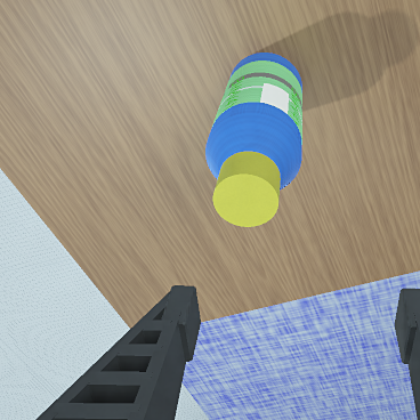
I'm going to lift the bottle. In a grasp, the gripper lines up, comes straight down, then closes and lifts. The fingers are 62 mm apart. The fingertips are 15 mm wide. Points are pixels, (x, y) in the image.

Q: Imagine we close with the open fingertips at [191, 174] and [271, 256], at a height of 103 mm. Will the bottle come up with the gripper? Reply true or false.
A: false
